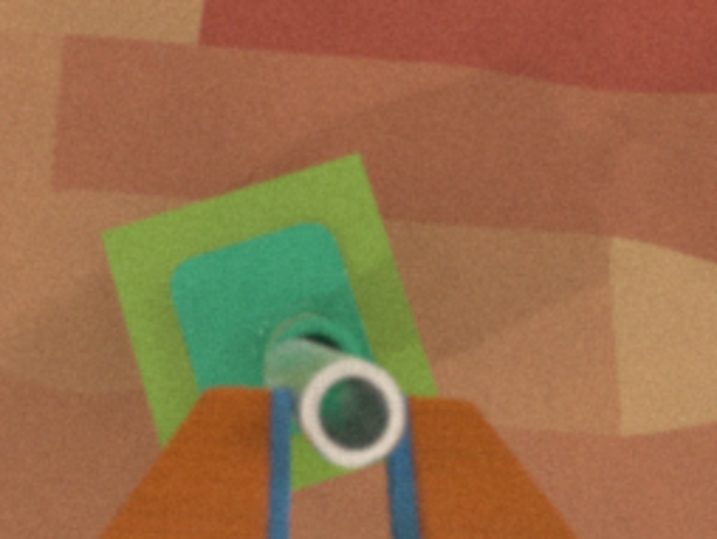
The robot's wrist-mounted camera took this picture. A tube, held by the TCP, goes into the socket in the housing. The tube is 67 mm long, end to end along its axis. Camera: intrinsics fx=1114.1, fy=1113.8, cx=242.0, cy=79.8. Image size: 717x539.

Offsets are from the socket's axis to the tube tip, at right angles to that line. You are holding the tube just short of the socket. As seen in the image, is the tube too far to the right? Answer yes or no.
No
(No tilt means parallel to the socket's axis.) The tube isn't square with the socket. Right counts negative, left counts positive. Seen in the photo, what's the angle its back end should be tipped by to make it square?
2.3°
